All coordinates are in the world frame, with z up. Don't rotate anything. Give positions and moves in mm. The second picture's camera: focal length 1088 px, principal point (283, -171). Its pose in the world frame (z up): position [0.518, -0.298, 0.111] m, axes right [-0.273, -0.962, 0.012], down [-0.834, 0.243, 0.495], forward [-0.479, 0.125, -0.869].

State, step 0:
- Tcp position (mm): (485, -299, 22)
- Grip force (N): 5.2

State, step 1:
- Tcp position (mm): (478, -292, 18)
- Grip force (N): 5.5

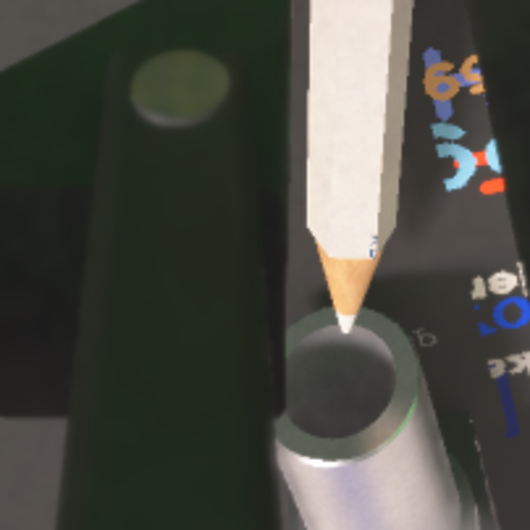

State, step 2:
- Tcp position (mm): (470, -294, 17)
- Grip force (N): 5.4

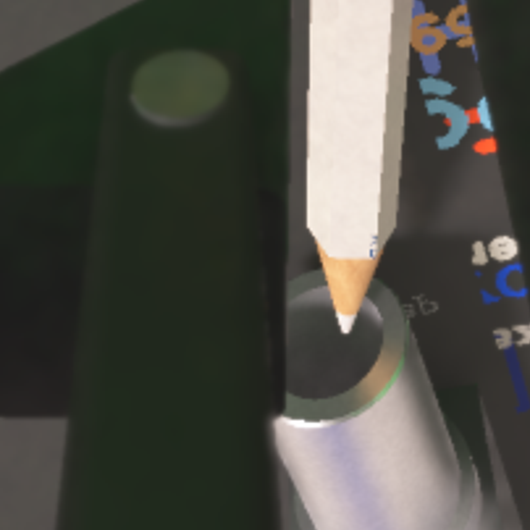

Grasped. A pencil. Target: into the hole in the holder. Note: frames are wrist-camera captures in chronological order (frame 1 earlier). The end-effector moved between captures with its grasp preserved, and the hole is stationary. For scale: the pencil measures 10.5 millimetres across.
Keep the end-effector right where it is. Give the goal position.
(470, -294, 17)

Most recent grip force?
5.4 N
